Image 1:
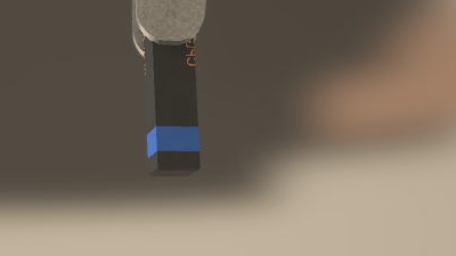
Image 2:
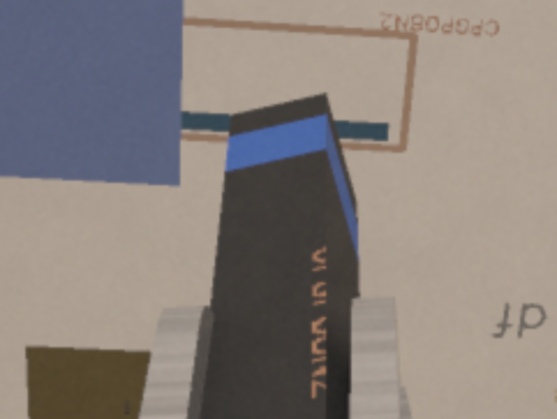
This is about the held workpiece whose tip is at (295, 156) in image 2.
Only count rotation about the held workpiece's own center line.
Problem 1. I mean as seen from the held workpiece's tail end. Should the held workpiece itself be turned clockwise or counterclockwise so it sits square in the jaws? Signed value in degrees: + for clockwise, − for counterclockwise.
10.2
